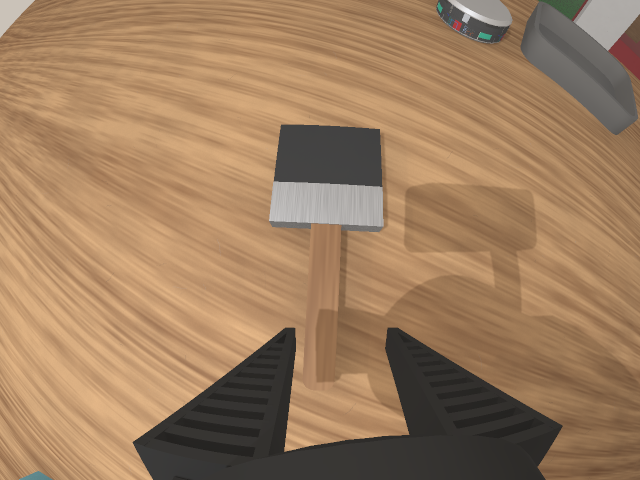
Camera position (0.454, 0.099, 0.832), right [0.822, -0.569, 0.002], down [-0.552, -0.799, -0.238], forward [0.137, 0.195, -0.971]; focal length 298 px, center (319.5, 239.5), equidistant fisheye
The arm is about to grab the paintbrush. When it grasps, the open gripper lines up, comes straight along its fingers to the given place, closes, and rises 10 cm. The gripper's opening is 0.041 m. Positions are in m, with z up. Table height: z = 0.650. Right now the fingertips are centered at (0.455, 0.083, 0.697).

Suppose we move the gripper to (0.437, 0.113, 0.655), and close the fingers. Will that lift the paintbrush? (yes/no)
no

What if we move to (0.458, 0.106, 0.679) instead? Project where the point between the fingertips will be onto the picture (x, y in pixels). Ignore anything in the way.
(319, 296)

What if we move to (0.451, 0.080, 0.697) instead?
(339, 348)

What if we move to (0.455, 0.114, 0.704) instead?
(301, 281)

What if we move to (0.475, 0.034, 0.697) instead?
(434, 392)

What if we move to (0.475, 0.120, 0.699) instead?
(331, 246)

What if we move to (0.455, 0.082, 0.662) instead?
(338, 336)

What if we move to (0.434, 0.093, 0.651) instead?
(298, 337)

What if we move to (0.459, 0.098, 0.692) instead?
(331, 307)
